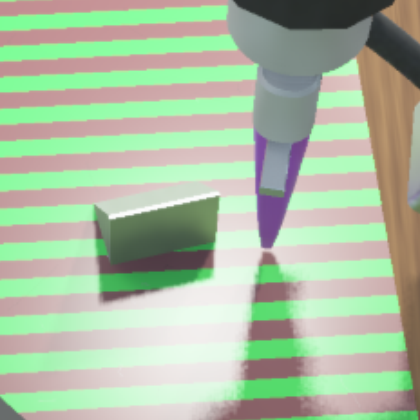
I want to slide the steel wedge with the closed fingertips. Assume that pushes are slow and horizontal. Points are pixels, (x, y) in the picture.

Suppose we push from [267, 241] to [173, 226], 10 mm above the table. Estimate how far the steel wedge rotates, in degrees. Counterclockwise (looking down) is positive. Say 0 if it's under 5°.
0
